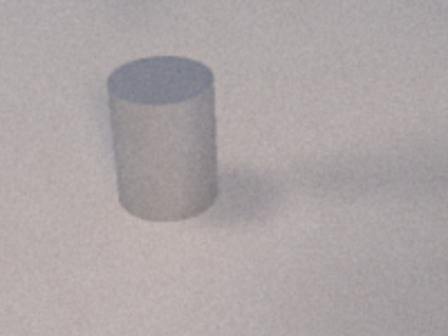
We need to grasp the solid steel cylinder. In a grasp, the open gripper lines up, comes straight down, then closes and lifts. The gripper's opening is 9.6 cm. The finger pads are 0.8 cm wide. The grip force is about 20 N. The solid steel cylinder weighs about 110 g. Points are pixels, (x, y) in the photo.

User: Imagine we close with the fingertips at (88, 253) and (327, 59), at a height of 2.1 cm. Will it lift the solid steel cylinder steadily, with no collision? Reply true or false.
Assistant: false
